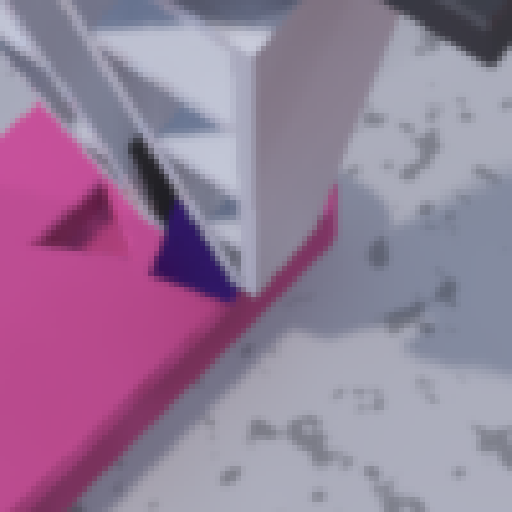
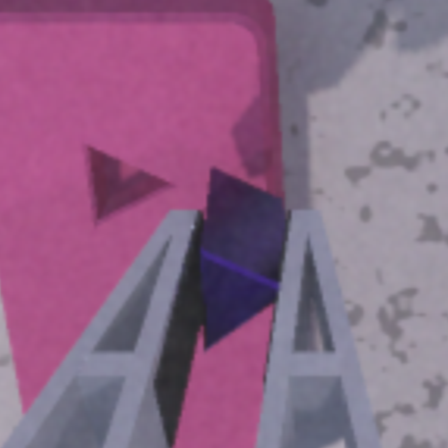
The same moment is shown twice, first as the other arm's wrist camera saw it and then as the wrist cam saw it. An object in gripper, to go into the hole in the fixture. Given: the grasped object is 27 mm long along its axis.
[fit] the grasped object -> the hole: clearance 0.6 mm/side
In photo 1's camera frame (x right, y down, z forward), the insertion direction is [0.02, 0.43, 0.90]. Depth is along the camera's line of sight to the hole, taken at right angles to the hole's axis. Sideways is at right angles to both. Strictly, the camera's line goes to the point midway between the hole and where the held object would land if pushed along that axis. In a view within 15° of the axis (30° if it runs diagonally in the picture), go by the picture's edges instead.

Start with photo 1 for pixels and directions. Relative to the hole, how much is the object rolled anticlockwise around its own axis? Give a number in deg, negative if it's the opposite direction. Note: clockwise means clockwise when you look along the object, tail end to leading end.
0
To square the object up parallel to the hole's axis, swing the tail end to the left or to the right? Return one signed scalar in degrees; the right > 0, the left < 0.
-20
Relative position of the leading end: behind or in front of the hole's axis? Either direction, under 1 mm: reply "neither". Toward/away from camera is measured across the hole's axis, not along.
In front
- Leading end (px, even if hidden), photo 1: (193, 274)
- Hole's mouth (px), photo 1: (90, 225)
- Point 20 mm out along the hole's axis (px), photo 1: (71, 136)
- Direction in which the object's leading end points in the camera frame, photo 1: [-0.32, 0.51, 0.80]
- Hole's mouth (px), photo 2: (117, 185)
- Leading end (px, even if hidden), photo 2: (236, 202)
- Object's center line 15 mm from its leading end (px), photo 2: (234, 249)
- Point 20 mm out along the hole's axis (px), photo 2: (67, 288)
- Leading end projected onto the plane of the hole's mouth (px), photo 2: (242, 180)
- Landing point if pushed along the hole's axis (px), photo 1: (196, 294)
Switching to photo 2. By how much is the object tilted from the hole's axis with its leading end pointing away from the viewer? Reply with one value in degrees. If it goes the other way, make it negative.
20
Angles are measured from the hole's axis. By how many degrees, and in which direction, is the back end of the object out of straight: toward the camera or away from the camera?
20°, toward the camera
